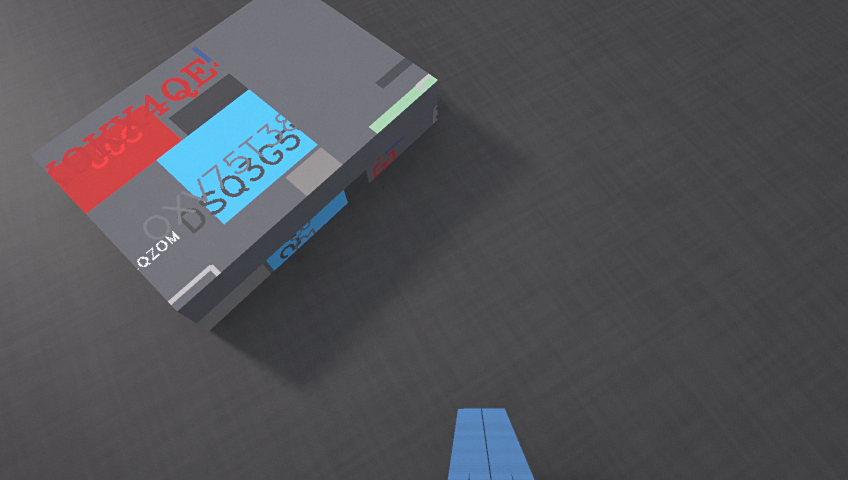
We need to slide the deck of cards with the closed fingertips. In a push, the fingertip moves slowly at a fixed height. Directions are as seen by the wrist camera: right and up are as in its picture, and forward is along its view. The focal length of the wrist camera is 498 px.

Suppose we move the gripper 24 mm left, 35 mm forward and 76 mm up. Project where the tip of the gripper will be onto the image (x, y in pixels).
(377, 84)

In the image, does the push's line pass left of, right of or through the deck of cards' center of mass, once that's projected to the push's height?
Right of it

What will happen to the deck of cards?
It slides, and turns counterclockwise by about 20° (seen from above).

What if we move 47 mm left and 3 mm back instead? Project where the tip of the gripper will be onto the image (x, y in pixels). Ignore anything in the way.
(237, 423)

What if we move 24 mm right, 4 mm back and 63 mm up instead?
(609, 91)
